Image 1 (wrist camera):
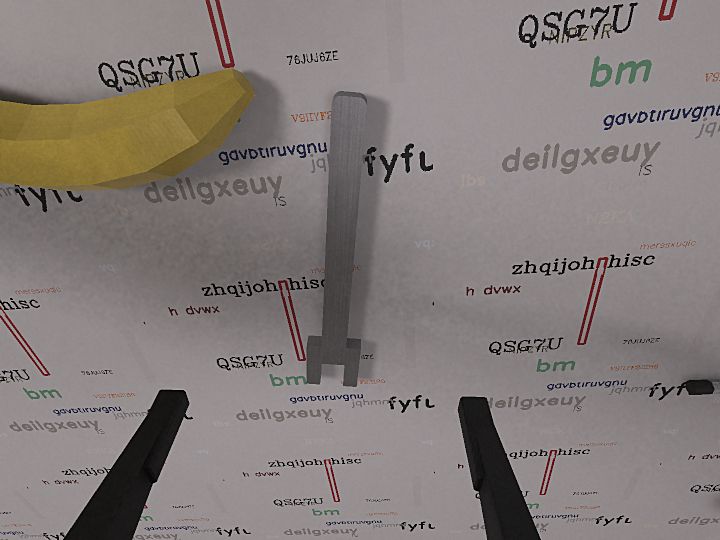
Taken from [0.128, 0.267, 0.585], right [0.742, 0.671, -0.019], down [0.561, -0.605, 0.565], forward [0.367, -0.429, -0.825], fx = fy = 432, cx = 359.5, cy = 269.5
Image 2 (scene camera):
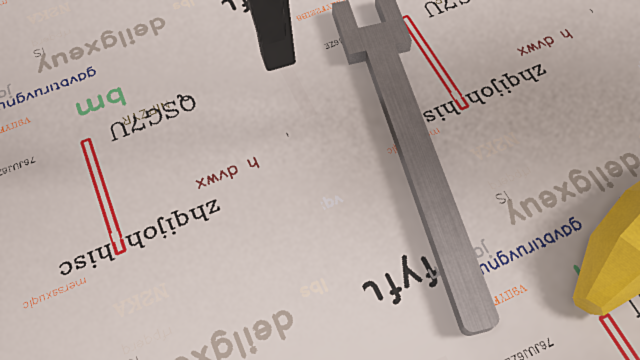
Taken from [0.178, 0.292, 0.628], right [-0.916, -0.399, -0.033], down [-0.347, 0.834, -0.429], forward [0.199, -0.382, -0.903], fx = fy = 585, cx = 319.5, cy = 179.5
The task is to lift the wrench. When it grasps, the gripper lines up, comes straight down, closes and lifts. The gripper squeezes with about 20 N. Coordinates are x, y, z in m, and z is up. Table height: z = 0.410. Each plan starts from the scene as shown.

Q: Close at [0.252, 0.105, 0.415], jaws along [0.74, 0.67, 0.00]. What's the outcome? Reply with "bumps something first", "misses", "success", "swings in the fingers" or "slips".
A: misses

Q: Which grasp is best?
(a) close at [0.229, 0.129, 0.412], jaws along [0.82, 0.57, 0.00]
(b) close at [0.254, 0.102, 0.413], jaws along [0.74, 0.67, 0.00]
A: (a)

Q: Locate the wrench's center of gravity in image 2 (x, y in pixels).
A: [408, 129]
